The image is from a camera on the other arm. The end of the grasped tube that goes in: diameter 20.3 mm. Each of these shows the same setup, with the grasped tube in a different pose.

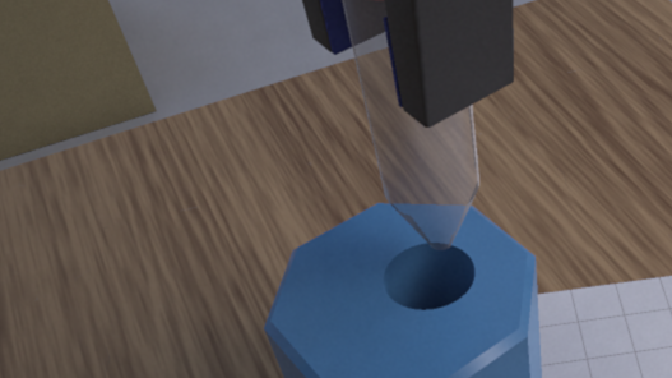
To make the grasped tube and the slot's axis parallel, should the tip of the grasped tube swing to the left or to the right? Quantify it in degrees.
0.2° right

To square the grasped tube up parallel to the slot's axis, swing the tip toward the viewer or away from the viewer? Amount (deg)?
2.2° toward

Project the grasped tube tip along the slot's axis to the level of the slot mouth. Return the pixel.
[445, 267]

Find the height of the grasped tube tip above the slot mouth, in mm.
8.4

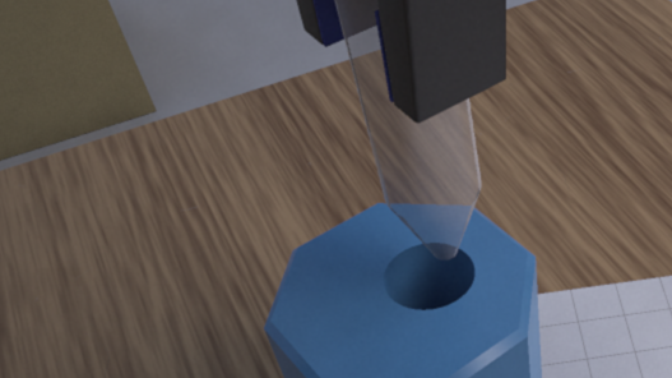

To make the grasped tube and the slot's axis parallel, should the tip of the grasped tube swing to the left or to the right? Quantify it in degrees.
1.5° left

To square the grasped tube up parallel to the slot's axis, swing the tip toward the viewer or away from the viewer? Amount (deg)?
2.8° away

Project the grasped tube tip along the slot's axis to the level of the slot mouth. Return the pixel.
[450, 280]

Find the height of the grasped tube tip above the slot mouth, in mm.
9.4

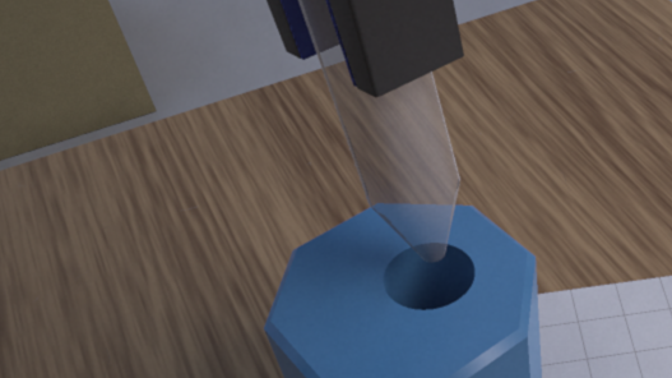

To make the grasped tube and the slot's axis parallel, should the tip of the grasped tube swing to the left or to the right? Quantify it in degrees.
5.5° left

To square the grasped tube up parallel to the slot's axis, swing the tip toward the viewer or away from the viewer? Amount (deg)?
10.2° away

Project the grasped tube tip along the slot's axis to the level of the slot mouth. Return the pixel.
[437, 272]

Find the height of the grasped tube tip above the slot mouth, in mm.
5.6

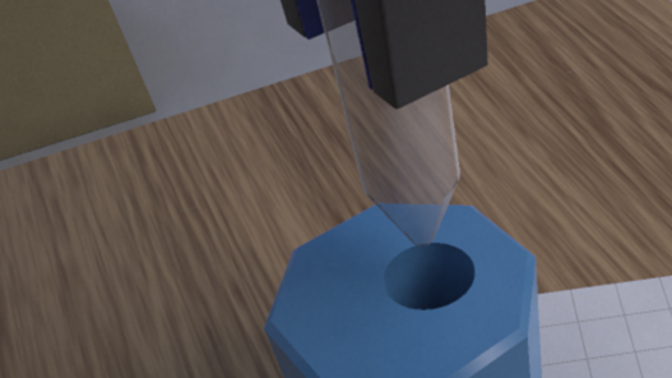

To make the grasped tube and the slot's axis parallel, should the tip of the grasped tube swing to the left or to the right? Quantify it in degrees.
0.0°

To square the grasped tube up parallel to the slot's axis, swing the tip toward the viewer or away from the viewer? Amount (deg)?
0.0°

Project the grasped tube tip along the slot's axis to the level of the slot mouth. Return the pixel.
[429, 275]

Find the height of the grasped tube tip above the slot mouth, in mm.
12.0

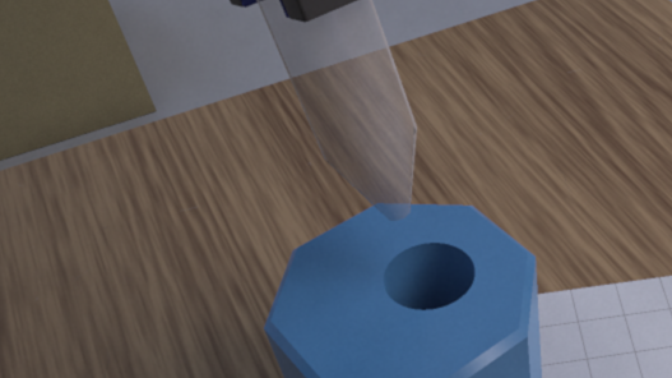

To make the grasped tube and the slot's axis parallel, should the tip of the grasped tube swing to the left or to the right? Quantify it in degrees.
8.7° left

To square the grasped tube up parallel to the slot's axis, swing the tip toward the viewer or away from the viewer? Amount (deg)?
15.6° away

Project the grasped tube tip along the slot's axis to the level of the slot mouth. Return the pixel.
[409, 266]

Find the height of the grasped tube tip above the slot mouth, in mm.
16.8

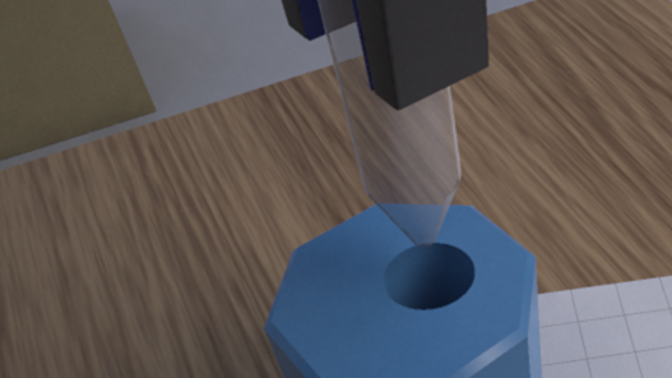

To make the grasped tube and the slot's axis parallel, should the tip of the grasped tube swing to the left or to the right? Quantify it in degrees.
0.2° left

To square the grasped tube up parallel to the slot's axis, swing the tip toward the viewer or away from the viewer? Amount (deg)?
0.1° toward

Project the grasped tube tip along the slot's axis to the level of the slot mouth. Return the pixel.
[430, 274]

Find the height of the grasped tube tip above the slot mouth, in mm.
11.8

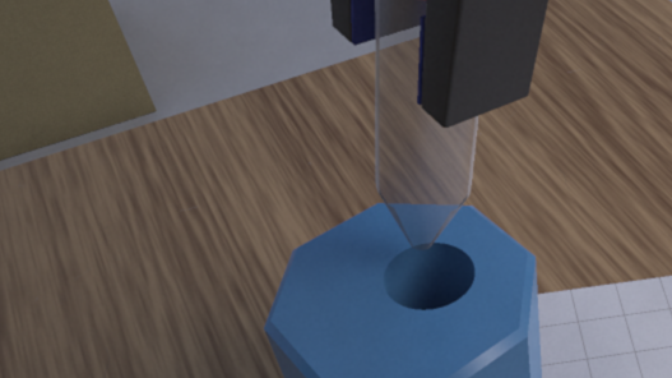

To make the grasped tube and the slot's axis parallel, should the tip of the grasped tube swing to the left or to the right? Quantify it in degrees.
9.3° right

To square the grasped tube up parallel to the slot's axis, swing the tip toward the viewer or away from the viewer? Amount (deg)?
2.6° toward

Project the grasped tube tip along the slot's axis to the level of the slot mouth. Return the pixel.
[424, 262]

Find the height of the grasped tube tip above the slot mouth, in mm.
6.6

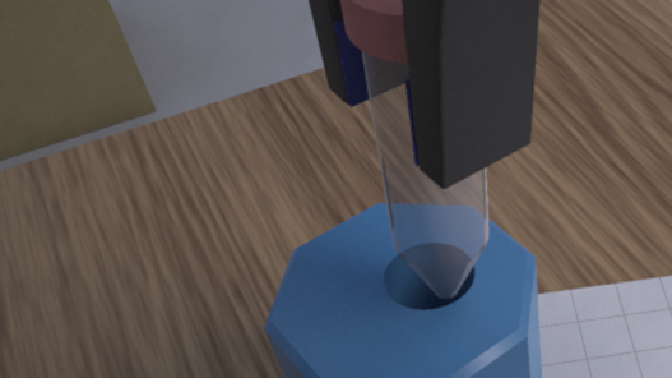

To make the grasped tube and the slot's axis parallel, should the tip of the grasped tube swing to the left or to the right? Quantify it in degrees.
2.4° right

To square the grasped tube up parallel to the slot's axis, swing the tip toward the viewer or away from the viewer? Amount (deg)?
1.9° toward

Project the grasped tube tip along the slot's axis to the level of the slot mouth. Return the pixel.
[447, 295]

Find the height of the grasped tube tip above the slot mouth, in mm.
1.8
